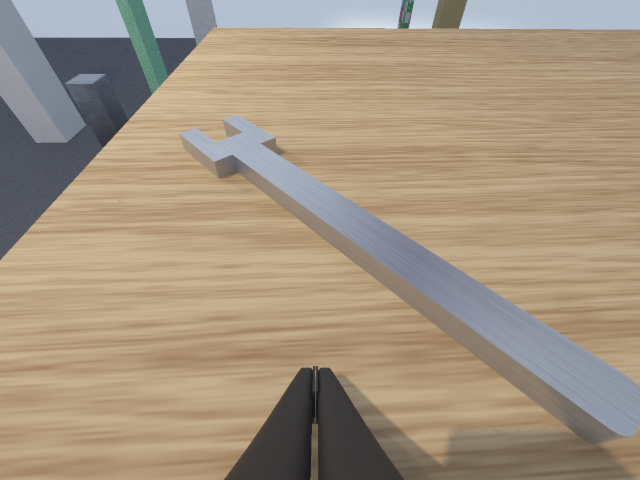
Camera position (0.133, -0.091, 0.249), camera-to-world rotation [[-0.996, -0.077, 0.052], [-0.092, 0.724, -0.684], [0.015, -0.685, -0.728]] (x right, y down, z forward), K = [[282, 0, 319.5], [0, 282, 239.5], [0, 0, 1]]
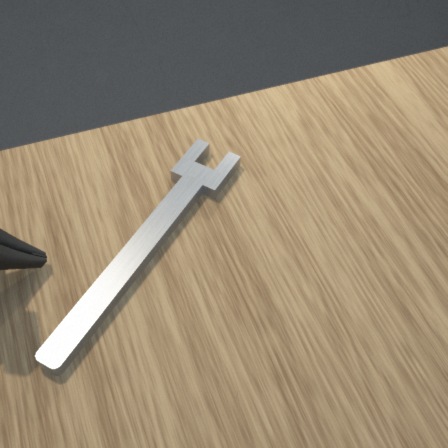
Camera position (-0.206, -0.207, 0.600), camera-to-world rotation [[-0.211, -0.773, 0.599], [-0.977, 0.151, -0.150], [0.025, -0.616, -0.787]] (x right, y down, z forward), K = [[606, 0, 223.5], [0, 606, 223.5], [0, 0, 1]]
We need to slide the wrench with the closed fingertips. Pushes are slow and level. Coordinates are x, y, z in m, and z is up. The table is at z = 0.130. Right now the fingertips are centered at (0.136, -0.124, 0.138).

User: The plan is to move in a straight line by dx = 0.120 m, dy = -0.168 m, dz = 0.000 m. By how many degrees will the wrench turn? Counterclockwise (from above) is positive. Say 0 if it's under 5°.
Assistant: 0
